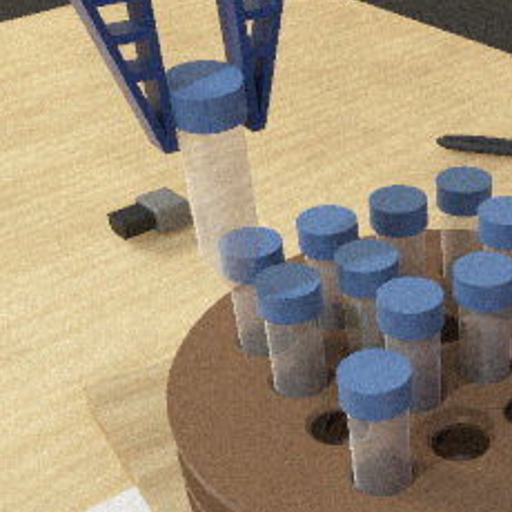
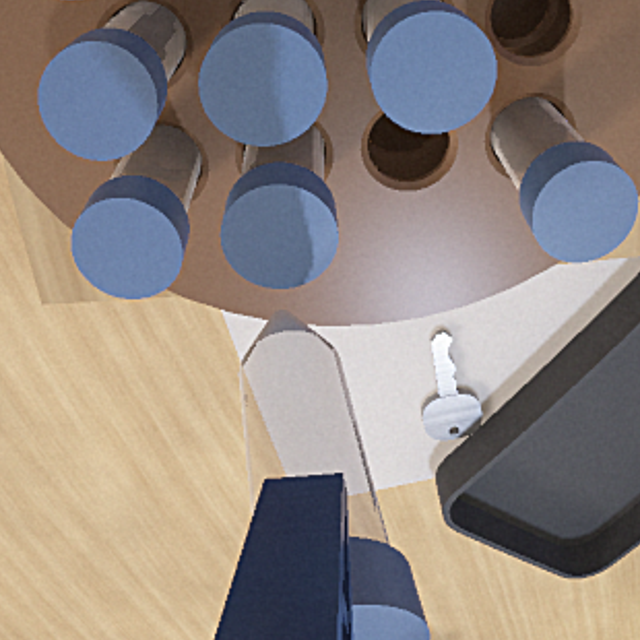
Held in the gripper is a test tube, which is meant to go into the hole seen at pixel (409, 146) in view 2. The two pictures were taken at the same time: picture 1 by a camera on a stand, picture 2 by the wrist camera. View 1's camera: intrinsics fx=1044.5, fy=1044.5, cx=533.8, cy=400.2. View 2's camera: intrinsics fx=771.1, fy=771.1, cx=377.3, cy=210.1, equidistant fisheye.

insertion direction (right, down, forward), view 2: [-0.09, -0.44, 0.89]
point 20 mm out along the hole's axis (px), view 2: (422, 182)
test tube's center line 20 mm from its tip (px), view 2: (293, 388)
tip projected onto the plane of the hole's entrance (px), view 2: (285, 219)
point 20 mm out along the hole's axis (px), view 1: (334, 373)
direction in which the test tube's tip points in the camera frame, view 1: [-0.07, 0.71, 0.71]
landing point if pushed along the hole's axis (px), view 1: (255, 392)
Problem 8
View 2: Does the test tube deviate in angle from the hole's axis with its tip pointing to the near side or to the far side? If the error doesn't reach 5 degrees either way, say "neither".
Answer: neither
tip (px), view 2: (281, 319)
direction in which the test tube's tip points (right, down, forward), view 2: [-0.20, -0.45, 0.87]
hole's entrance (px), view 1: (339, 422)
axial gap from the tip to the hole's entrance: 41.3 mm
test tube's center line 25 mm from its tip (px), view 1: (226, 222)
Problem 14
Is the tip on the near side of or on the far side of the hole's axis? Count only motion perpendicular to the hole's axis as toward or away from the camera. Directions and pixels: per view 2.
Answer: far side
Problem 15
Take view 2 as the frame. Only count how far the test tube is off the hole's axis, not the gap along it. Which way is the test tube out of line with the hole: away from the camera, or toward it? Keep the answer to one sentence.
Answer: It is out of line away from the camera.
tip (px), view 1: (237, 288)
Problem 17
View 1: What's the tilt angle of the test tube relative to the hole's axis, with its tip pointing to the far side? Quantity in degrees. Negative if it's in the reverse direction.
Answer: 6
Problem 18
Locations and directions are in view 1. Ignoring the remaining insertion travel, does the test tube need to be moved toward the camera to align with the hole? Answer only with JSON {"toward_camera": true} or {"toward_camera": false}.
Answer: {"toward_camera": true}
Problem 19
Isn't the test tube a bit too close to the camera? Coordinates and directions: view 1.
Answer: No
